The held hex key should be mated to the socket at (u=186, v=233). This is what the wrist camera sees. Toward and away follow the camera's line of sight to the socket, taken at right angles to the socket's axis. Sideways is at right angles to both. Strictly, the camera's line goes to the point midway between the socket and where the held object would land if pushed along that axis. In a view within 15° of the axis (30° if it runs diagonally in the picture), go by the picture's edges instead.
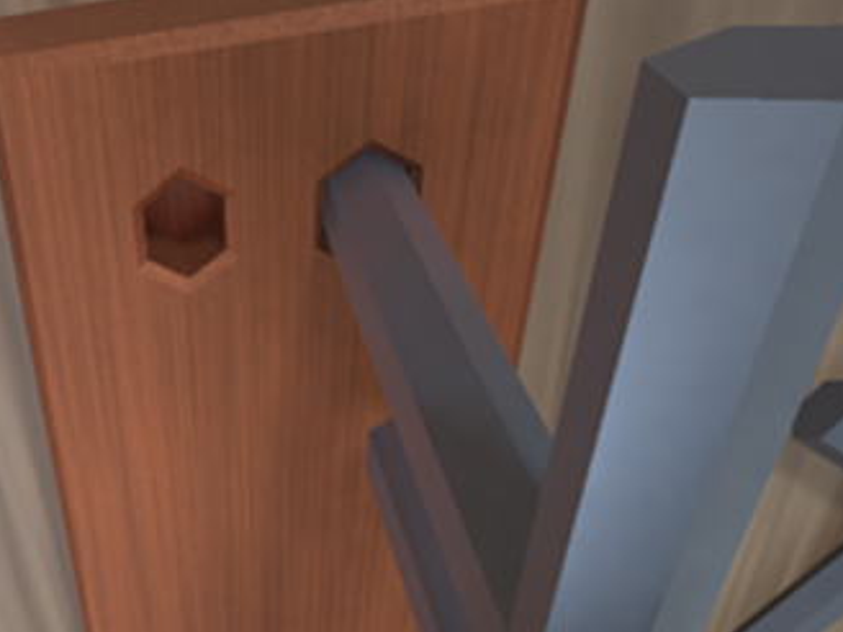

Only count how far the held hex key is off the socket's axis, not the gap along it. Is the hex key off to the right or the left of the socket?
It's off to the right.
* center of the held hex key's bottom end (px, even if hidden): (399, 444)
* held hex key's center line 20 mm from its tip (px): (436, 538)

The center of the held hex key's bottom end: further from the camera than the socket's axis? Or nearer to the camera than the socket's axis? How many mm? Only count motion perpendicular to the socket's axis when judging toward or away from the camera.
further, 28.9 mm
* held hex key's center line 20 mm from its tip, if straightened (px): (435, 544)

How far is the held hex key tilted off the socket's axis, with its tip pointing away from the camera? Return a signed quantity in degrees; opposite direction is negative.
2

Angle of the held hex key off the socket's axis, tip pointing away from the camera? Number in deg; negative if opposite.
2
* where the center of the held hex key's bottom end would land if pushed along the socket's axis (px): (388, 414)
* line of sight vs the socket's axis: 20°
